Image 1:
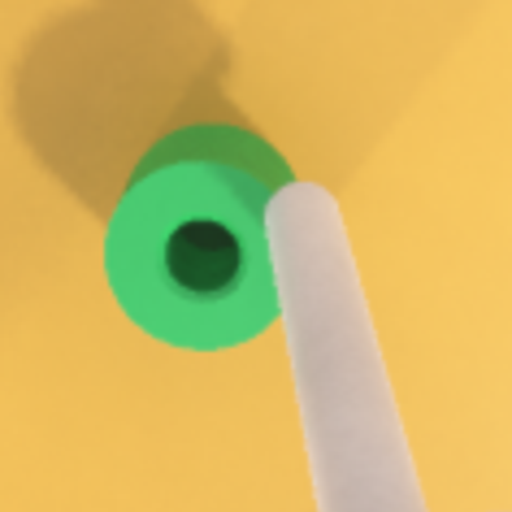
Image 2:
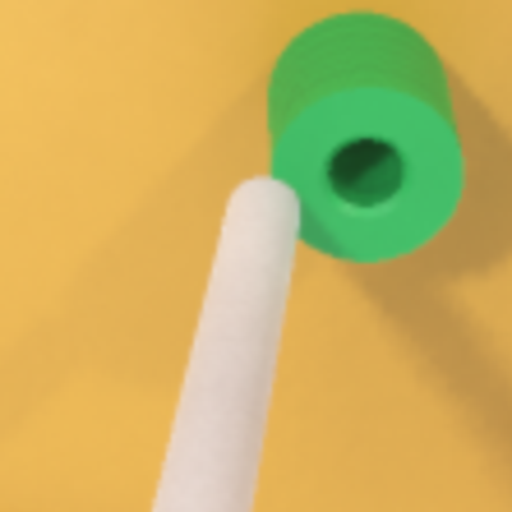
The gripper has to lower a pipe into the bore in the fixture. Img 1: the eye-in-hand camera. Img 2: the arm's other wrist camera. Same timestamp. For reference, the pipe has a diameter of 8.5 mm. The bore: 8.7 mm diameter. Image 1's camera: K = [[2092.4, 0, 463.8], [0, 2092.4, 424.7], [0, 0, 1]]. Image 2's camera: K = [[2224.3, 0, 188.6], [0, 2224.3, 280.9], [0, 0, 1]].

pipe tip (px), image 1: (302, 218)
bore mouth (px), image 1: (202, 257)
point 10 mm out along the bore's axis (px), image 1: (196, 280)
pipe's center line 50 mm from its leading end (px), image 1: (341, 384)
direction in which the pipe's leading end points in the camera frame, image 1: [-0.14, -0.39, 0.91]
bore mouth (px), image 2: (366, 176)
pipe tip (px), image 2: (264, 211)
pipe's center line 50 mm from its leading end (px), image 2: (223, 410)
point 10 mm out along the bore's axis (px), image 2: (371, 216)
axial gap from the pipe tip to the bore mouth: 1 mm
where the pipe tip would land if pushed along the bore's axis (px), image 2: (264, 209)
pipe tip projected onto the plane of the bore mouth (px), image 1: (302, 216)

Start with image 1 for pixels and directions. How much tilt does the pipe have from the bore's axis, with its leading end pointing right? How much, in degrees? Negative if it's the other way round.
-5

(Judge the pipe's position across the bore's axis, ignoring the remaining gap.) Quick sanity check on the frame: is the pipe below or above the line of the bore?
Above

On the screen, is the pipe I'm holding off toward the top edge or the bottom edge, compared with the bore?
top

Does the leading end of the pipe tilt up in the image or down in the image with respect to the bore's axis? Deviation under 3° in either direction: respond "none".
up
